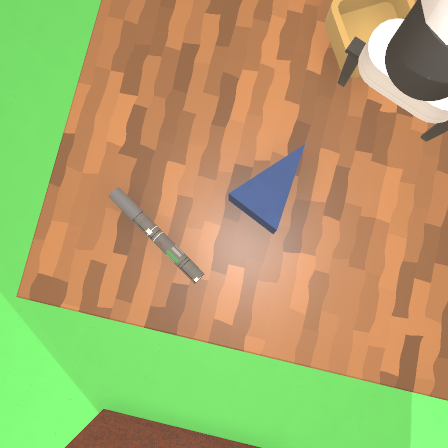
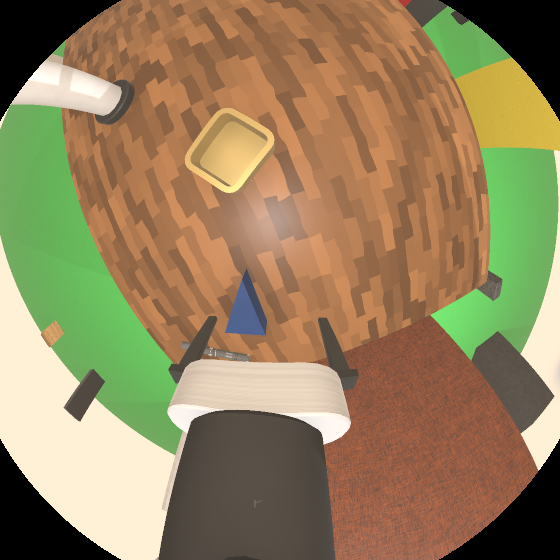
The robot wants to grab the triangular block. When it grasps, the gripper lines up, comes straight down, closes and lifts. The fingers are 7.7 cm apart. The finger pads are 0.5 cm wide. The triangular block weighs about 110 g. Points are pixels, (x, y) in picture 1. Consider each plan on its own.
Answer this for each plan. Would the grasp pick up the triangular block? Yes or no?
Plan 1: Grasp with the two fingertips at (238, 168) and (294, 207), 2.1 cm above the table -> Yes
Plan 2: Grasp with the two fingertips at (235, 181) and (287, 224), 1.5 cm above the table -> Yes
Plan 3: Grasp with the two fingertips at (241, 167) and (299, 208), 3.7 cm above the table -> Yes
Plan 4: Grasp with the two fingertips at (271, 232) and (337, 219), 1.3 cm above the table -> No
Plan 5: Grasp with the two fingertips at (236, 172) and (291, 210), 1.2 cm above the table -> Yes
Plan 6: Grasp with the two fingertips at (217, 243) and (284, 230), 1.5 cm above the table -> No
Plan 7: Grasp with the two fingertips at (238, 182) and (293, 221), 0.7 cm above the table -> Yes
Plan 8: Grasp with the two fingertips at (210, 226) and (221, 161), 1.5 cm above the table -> No
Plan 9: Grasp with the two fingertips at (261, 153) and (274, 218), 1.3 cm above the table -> No
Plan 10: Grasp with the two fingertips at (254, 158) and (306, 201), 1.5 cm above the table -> Yes
